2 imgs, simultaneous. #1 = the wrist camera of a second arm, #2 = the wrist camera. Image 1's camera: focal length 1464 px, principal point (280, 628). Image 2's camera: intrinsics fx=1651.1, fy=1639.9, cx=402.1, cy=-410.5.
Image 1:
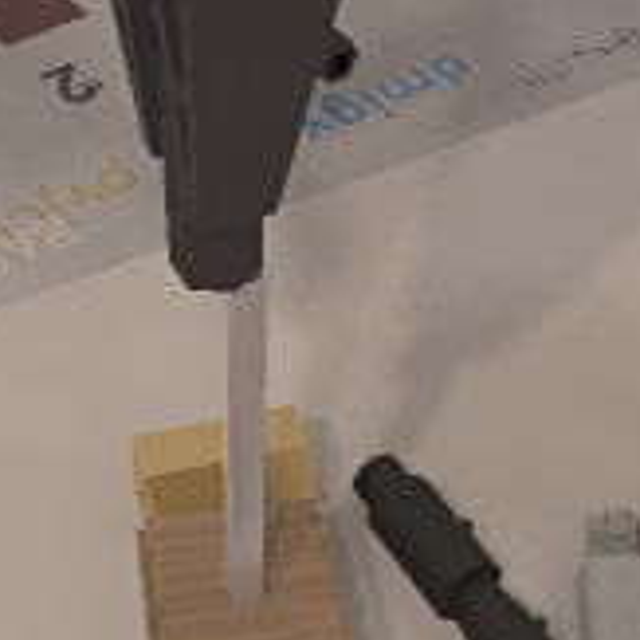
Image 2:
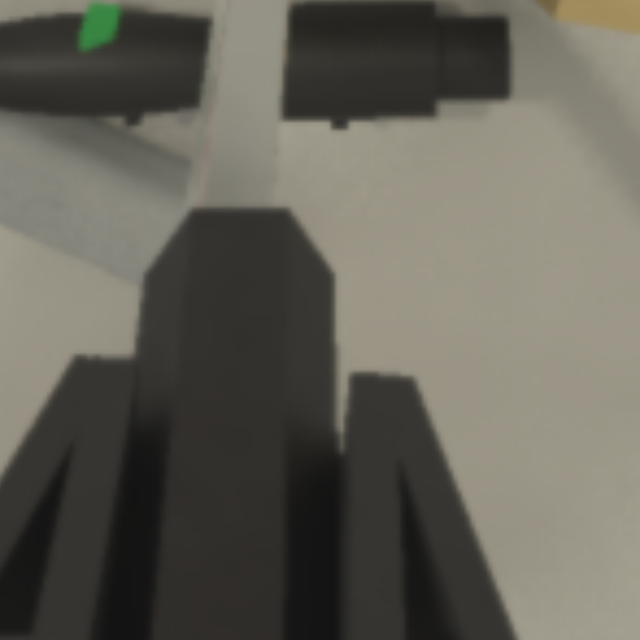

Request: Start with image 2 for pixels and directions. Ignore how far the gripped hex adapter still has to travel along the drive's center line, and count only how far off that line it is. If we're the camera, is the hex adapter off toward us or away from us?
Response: toward us
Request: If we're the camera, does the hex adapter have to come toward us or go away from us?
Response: away from us
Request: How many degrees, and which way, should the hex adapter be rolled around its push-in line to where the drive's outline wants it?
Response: 13.2° counterclockwise.
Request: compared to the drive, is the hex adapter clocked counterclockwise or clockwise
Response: clockwise
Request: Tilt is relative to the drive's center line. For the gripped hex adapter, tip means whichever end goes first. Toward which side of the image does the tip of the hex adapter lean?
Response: Left
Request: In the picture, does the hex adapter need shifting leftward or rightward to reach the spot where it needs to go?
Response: It needs shifting leftward.
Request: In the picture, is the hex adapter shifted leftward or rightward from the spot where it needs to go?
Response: It's shifted rightward.
